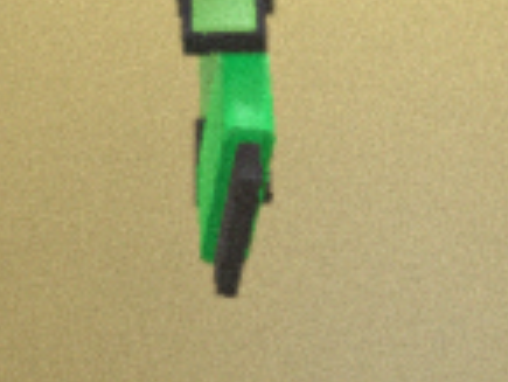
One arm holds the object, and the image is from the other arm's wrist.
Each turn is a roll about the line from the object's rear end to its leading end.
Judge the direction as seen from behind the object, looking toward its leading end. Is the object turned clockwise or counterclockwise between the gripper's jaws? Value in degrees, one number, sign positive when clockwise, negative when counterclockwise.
-11

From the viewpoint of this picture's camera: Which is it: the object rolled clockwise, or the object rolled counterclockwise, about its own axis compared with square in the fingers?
clockwise

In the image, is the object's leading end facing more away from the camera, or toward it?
toward
